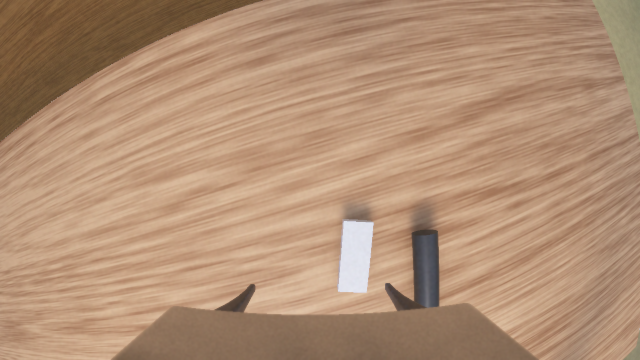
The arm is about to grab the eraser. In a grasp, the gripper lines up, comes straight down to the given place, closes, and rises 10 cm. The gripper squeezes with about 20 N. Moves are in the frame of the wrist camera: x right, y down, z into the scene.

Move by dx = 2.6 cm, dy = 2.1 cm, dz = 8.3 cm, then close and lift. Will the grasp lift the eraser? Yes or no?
Yes
